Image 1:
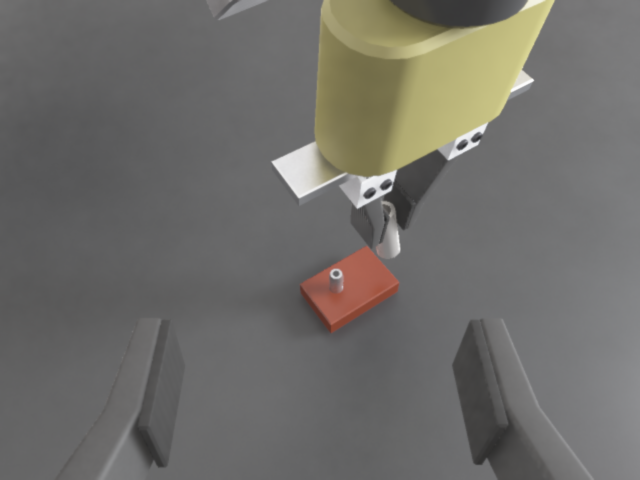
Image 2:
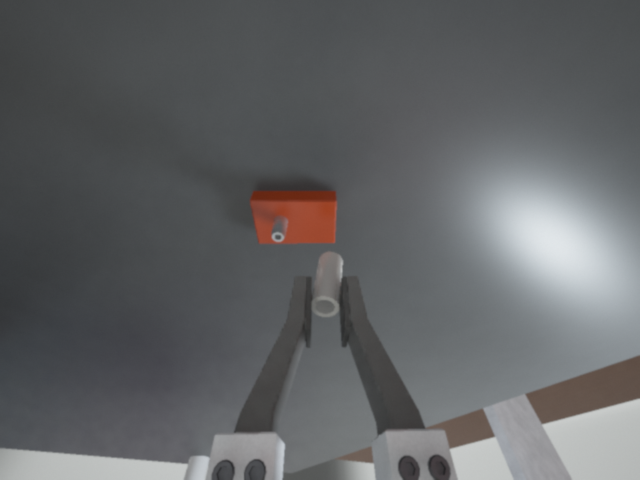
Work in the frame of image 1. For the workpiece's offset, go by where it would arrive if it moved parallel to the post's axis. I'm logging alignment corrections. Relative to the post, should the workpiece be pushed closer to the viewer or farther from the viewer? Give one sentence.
It should be pushed closer to the viewer.
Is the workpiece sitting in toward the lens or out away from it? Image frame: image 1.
out
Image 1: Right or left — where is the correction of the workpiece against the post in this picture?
Left
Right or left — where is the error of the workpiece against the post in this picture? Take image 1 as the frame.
Right
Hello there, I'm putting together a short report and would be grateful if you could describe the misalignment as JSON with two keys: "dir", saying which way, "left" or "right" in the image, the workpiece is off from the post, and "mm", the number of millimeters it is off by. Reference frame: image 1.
{"dir": "right", "mm": 27.5}
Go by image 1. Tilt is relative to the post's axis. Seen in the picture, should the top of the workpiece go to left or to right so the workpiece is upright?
right
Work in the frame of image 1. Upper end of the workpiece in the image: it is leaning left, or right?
left
